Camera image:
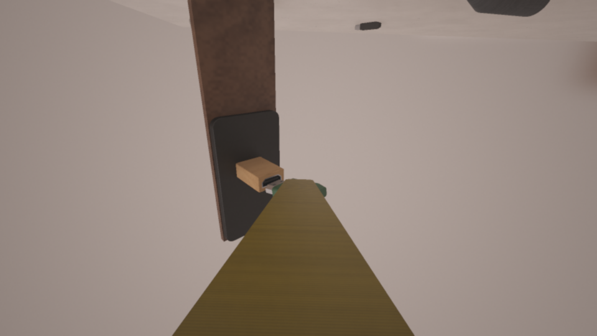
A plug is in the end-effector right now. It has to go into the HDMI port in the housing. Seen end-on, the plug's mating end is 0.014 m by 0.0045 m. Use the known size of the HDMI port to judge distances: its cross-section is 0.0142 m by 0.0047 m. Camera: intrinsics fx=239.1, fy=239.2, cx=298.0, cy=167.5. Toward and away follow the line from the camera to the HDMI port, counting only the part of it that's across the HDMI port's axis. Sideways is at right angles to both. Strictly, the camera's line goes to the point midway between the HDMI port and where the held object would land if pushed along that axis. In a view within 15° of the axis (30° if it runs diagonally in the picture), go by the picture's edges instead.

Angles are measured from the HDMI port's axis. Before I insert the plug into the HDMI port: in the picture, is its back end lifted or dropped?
Lifted

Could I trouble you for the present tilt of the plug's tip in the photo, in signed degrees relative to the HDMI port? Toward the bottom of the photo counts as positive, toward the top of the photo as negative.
+12°

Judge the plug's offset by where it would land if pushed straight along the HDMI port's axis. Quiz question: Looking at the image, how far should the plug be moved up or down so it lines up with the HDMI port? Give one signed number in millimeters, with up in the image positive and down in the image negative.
+2.0 mm
